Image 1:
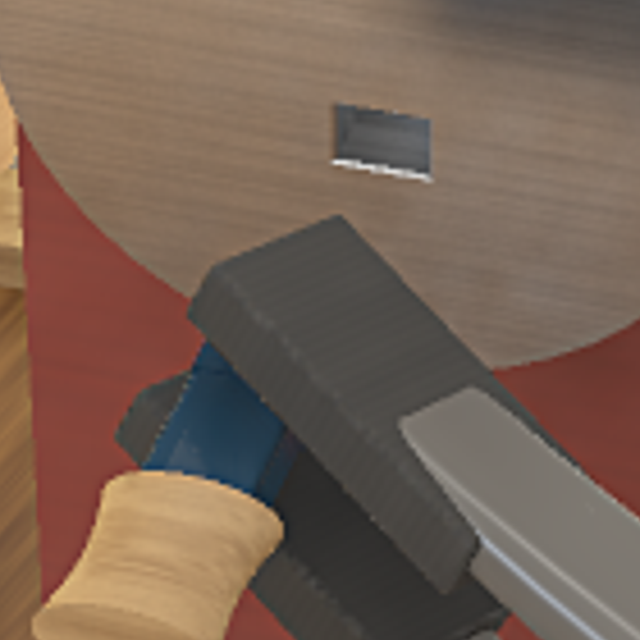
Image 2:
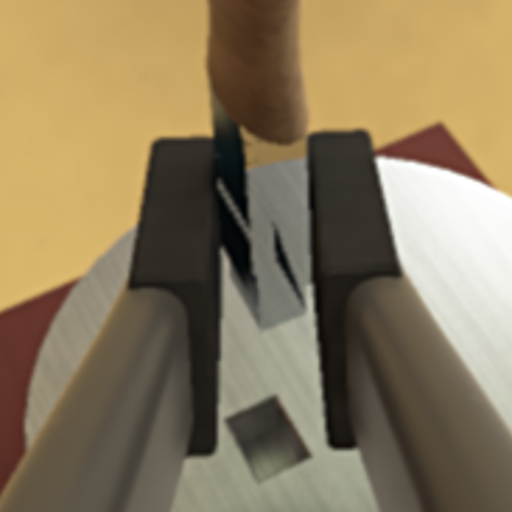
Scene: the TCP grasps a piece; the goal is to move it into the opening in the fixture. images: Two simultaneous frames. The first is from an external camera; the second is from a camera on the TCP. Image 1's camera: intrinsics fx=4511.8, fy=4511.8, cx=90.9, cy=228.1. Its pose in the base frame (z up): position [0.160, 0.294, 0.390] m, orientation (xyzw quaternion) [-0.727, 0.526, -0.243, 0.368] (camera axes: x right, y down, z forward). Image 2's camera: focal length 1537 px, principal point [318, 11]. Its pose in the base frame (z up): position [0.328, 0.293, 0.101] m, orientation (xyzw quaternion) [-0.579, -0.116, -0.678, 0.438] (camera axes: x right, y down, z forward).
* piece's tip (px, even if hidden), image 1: [303, 300]
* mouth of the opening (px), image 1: [381, 141]
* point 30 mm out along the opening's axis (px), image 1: [288, 332]
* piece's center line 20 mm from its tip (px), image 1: [236, 430]
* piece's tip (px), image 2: [268, 296]
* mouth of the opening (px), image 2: [267, 437]
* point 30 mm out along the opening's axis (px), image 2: [246, 287]
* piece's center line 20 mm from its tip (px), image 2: [261, 172]
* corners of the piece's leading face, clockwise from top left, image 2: [232, 280], [274, 263], [305, 313], [261, 331]
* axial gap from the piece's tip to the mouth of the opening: 28 mm
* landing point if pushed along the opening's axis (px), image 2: [285, 435]
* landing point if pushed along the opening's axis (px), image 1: [389, 125]

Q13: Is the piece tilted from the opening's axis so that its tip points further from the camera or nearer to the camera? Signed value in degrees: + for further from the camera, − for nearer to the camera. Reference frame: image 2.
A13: -1

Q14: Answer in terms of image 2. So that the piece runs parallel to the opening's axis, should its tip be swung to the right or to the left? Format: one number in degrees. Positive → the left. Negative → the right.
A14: -2

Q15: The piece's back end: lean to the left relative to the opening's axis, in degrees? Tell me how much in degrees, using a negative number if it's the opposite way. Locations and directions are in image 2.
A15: -2

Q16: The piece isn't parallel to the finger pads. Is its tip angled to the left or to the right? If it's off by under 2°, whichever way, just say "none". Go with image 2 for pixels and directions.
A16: none

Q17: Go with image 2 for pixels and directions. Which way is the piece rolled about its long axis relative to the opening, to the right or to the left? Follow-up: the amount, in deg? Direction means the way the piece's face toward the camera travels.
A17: 1° left

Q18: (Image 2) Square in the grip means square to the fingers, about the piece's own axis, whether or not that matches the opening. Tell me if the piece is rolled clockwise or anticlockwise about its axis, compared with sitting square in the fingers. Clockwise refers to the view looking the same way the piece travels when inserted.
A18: anticlockwise
